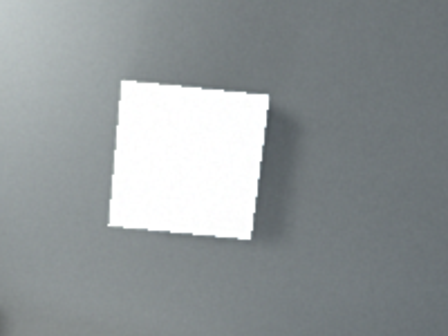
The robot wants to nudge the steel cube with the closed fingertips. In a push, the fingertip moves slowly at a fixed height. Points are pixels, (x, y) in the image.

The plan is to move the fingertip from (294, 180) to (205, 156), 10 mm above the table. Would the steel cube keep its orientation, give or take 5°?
Yes.
